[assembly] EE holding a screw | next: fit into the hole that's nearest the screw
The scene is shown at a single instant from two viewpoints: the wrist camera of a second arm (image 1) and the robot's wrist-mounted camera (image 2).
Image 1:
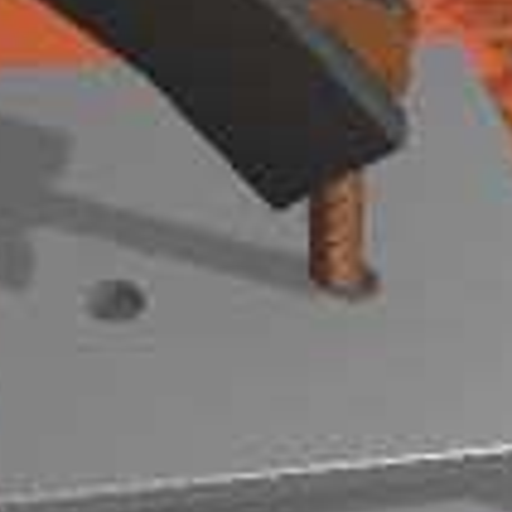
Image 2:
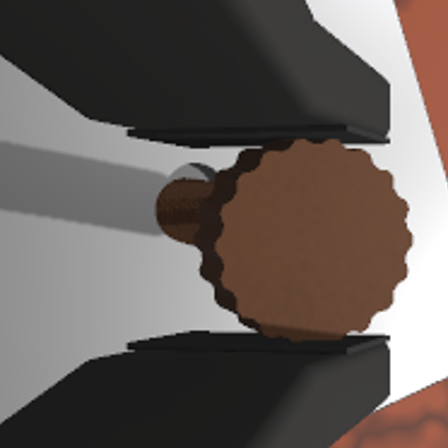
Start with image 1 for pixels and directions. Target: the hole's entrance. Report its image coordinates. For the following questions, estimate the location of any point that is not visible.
[349, 280]
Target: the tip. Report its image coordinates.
[335, 271]
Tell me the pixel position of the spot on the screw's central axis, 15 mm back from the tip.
[335, 196]
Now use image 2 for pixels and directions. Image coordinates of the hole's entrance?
[195, 198]
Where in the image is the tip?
[185, 209]
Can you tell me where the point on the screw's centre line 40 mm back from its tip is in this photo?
[302, 239]
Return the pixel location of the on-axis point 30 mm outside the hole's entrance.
[307, 196]
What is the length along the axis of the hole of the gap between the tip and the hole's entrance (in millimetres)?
2.4 mm
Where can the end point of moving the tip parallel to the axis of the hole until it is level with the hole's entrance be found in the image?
[178, 209]
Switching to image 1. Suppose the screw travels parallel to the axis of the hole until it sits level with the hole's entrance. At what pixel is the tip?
[333, 283]
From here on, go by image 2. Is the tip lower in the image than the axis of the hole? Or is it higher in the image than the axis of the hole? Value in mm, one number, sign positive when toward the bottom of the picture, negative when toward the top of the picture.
+1.3
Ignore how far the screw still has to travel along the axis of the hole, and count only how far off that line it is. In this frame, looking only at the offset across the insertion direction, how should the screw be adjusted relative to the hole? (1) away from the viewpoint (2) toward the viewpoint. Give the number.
1
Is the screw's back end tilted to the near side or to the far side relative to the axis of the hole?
near side
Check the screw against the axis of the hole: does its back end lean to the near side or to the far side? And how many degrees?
near side, 6.3°
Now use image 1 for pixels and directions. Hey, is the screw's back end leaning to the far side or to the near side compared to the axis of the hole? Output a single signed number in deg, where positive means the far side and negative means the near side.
-4.4
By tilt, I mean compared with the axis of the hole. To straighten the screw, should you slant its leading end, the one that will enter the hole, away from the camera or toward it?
toward
